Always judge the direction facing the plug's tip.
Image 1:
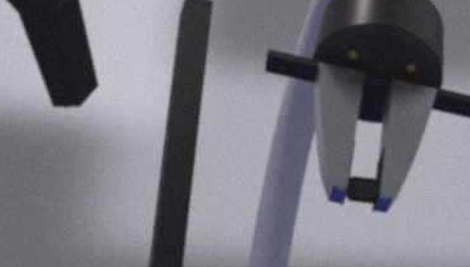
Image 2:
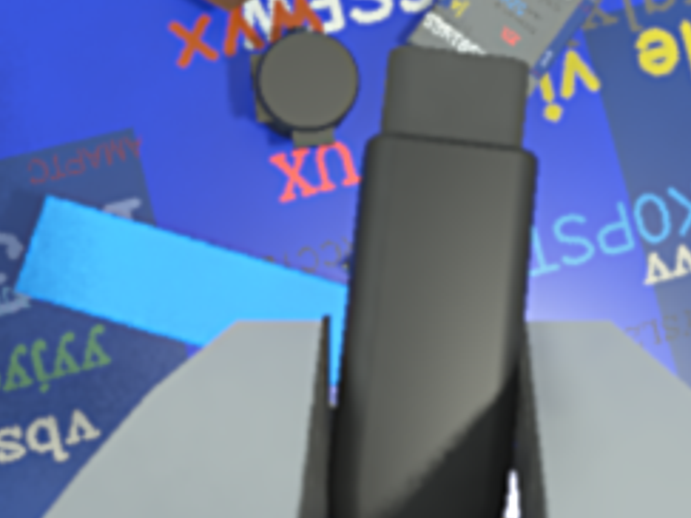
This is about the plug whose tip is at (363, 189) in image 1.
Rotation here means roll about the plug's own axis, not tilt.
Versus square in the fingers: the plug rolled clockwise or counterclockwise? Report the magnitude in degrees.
counterclockwise, 5°
